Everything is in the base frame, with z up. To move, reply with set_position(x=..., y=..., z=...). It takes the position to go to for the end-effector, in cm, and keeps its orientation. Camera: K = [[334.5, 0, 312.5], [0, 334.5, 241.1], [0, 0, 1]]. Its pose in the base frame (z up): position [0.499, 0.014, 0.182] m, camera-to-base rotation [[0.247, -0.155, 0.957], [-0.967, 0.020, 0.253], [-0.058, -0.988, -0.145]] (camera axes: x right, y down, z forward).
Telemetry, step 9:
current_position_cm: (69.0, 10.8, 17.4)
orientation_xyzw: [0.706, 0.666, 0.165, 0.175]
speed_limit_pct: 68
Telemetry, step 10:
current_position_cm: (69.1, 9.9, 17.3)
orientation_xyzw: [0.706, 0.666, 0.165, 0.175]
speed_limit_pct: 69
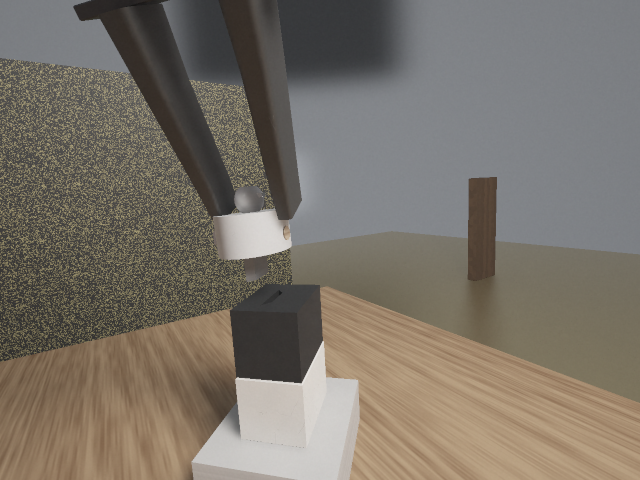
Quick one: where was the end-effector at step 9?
(69.0, 10.8, 17.4)
